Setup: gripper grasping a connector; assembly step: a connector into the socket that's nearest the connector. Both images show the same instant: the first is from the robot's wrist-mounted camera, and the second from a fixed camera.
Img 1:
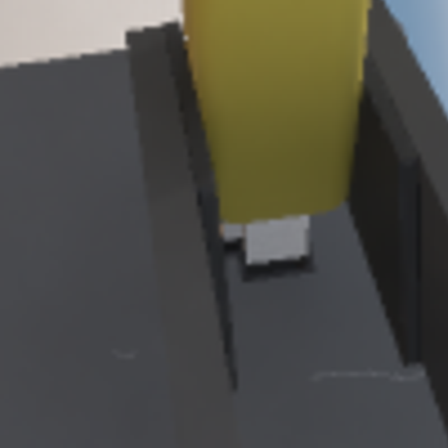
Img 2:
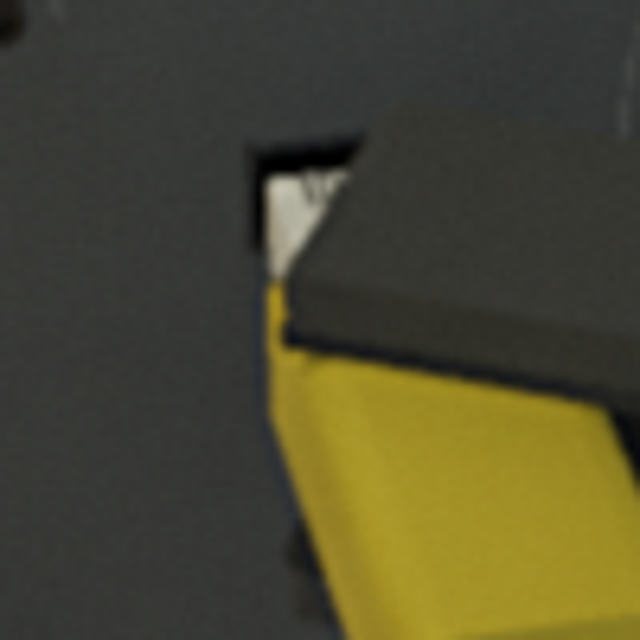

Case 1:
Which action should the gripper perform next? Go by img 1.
It's lined up and straight, so slide it straight in.

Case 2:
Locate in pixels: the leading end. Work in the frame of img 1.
(268, 214)

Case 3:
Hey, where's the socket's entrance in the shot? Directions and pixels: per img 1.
(269, 224)

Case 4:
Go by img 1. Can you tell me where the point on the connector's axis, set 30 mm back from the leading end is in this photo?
(269, 66)

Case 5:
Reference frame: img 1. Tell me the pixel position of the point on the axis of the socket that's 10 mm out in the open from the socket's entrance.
(270, 182)

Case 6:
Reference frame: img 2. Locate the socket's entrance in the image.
(345, 188)

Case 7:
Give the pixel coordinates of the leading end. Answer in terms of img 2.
(355, 212)

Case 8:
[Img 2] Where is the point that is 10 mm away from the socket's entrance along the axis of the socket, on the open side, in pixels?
(376, 269)

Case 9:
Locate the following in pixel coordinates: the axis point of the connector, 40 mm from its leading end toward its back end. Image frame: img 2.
(492, 564)

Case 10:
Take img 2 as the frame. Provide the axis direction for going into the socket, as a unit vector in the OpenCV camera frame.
[-0.29, -0.61, 0.73]

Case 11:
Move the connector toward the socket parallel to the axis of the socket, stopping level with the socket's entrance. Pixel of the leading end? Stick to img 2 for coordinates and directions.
(347, 190)

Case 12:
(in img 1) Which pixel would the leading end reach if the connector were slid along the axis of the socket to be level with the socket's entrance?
(268, 225)
